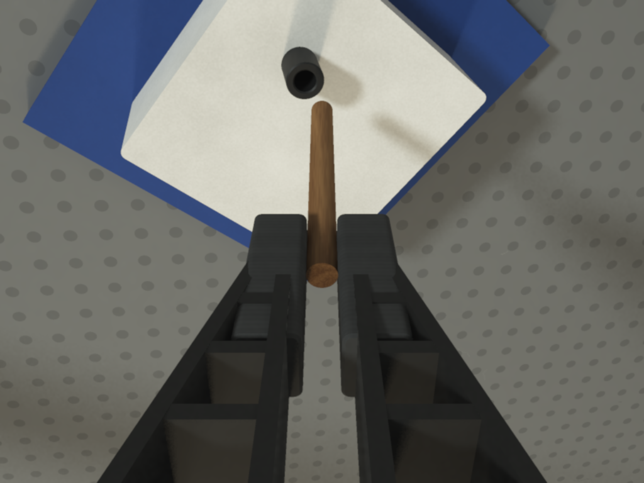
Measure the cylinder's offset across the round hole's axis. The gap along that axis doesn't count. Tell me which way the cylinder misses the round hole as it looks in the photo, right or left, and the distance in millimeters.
Right, 1.6 millimeters
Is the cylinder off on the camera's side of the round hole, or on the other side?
the other side
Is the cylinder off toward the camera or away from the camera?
away from the camera
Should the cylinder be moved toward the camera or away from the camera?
toward the camera
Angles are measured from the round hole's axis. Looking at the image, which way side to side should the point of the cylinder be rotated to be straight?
Left
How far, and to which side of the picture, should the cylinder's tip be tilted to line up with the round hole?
8° to the left
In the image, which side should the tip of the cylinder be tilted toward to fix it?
Left
